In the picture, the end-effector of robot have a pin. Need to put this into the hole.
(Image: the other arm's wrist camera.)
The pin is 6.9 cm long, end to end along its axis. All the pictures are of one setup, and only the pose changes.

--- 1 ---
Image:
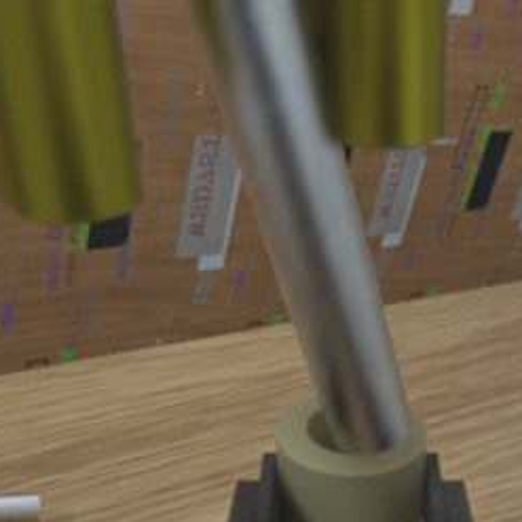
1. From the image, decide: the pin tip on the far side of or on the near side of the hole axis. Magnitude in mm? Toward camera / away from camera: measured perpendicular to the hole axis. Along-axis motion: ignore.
near side, 3.3 mm
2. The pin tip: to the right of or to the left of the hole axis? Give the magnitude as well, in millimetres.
right, 2.3 mm
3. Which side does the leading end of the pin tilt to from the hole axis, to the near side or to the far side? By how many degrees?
far side, 8°
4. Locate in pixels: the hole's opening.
(351, 427)
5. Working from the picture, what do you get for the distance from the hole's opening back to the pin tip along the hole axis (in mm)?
2.5 mm

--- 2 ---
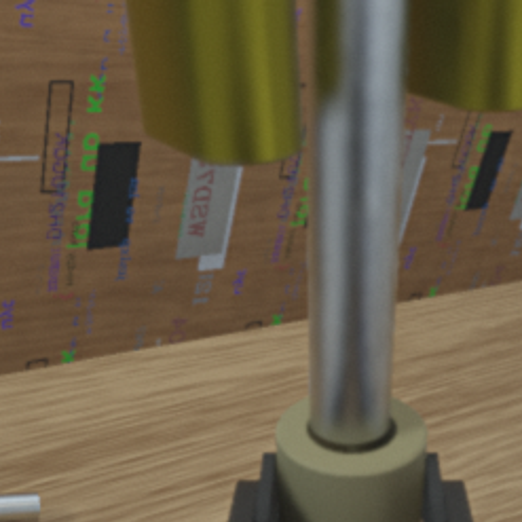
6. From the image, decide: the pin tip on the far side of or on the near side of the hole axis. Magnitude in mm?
far side, 0.4 mm
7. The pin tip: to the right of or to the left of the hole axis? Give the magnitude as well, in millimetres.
left, 0.3 mm
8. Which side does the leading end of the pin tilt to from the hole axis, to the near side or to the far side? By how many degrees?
0°
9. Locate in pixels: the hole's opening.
(351, 427)
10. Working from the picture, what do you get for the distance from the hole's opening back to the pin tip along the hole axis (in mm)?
0.8 mm

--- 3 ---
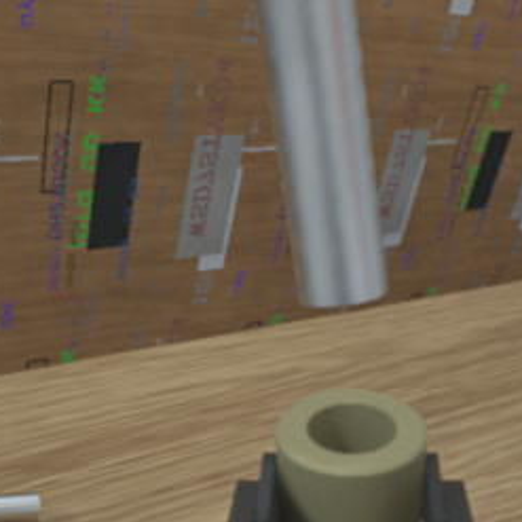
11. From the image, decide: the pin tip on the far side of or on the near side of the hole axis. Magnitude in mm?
near side, 0.8 mm
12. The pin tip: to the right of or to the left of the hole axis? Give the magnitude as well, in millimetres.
left, 1.1 mm
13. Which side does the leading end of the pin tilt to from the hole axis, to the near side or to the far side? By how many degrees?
near side, 15°
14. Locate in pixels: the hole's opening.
(351, 427)
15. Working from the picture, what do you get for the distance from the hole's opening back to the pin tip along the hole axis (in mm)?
18.1 mm

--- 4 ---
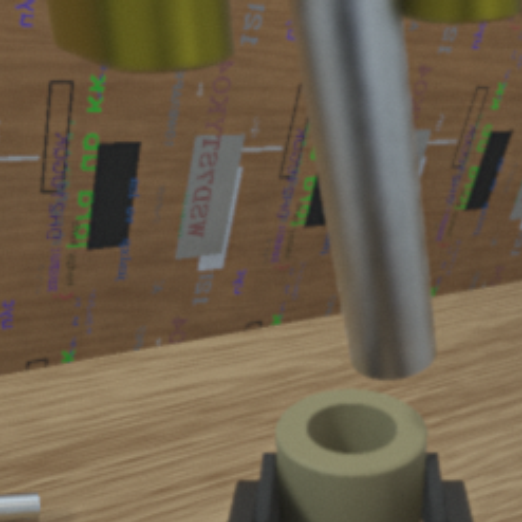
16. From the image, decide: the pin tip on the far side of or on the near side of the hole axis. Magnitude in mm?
near side, 1.9 mm
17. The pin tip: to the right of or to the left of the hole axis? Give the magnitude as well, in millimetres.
right, 4.6 mm
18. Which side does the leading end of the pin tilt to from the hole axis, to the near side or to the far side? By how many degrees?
far side, 6°
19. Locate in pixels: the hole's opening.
(351, 427)
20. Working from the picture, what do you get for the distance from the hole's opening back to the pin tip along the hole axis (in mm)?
11.6 mm

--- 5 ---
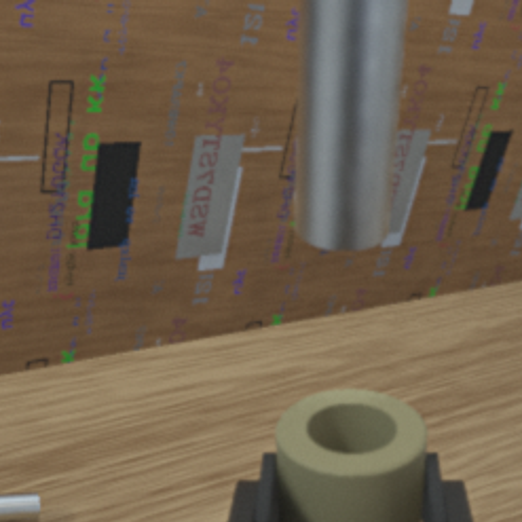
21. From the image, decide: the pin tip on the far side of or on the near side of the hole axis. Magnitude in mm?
near side, 1.6 mm
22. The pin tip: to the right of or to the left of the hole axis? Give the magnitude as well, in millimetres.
left, 1.5 mm
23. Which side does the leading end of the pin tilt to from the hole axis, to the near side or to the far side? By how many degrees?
far side, 3°
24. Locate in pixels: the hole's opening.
(351, 427)
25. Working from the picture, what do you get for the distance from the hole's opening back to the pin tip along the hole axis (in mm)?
26.2 mm

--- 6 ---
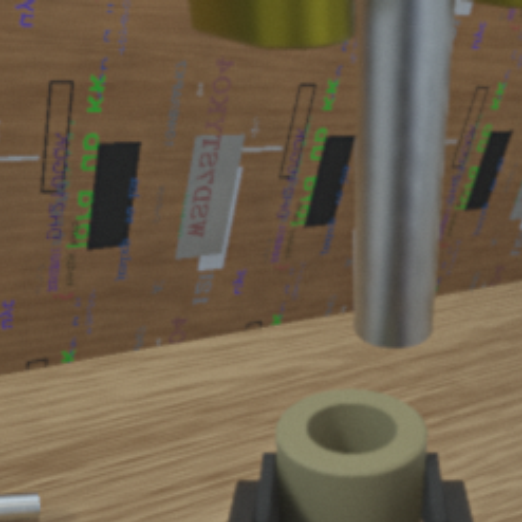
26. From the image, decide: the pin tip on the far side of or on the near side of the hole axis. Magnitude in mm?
far side, 9.6 mm
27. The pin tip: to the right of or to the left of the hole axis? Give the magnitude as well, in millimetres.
right, 4.7 mm
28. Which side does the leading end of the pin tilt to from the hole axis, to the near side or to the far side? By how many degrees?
far side, 2°
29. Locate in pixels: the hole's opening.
(351, 427)
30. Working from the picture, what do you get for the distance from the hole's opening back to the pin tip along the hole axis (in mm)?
8.6 mm

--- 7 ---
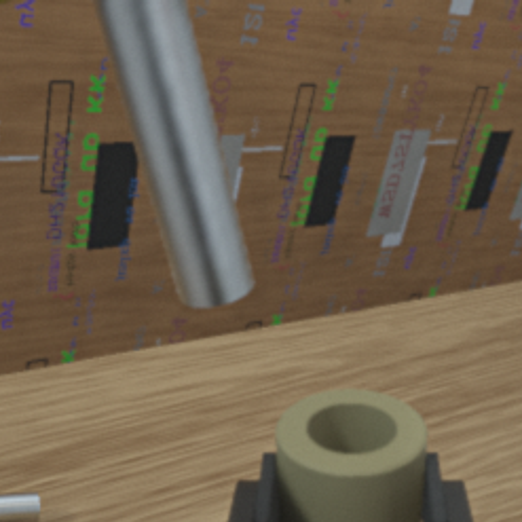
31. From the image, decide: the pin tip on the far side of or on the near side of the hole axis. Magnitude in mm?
far side, 18.2 mm
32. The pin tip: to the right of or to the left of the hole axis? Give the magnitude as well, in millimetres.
left, 16.3 mm
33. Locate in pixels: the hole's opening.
(351, 427)
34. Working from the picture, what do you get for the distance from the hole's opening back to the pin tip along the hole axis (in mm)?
9.6 mm

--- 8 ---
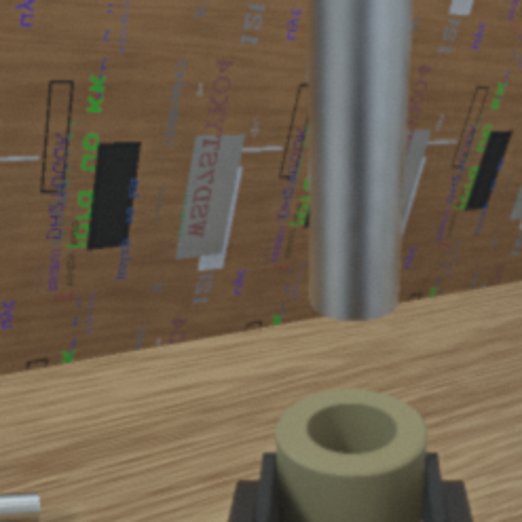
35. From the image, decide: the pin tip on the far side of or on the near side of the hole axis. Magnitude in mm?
0.0 mm
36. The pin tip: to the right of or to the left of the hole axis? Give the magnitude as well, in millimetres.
0.0 mm
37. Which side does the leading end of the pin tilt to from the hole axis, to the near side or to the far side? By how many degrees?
0°
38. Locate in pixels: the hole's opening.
(351, 427)
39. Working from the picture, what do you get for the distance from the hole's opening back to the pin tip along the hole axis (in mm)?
17.1 mm
